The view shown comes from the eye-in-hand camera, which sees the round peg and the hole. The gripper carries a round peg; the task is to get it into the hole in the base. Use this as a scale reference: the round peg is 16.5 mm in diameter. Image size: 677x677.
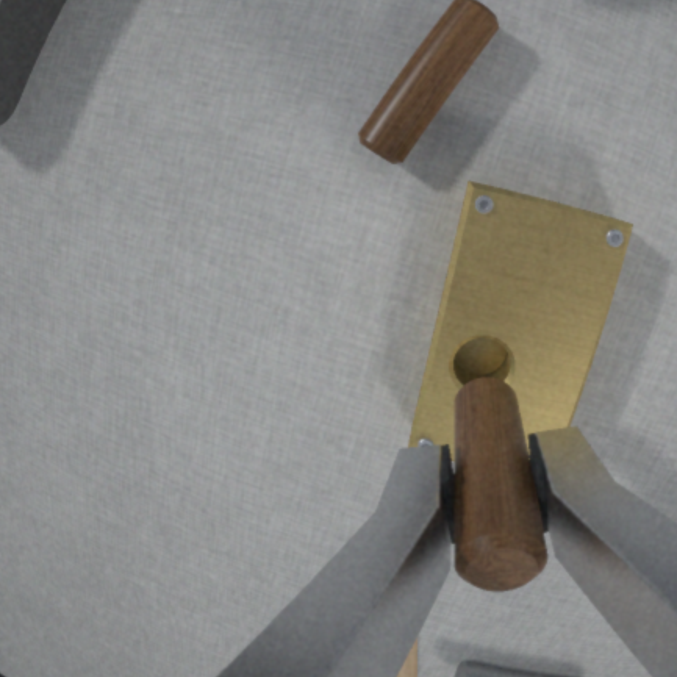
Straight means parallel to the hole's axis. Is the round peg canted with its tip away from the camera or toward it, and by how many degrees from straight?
Tip toward the camera, 7°
